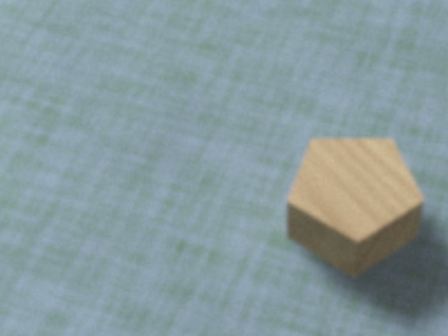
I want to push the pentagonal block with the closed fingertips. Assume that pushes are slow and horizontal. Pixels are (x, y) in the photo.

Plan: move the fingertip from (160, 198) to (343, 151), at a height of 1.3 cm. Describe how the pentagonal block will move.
It slides, and turns clockwise by about 35° (seen from above).

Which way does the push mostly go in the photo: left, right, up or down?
right
